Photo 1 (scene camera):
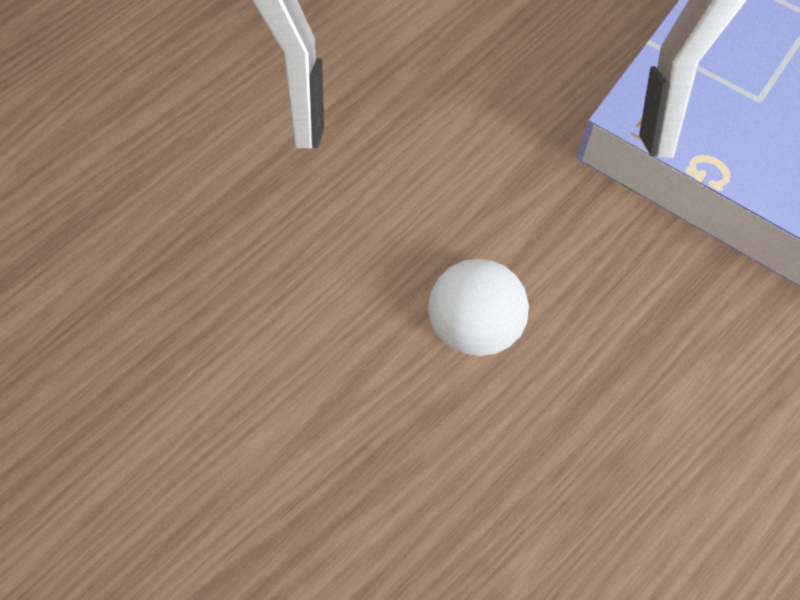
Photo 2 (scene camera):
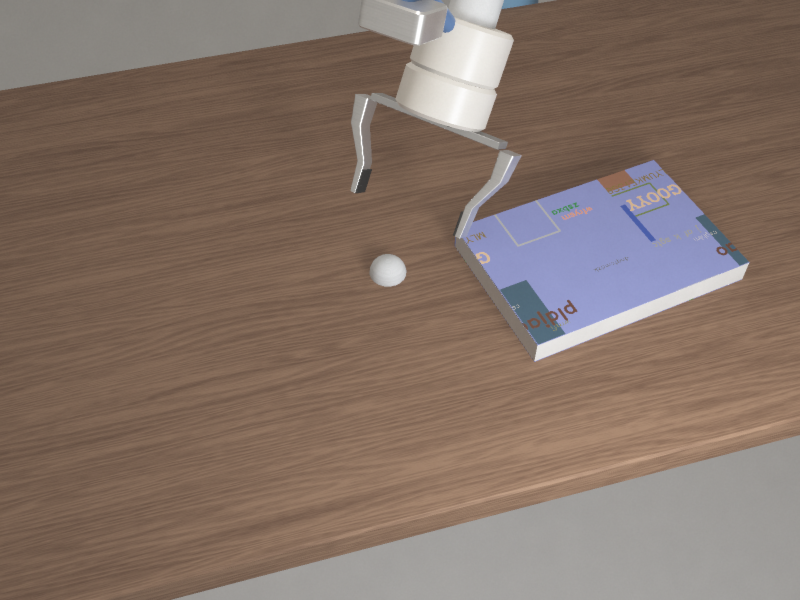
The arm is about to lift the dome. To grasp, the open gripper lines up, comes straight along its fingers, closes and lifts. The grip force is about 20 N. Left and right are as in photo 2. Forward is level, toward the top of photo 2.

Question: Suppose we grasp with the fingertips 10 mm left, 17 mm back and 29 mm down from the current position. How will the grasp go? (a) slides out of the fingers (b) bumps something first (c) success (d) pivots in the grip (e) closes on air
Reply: e
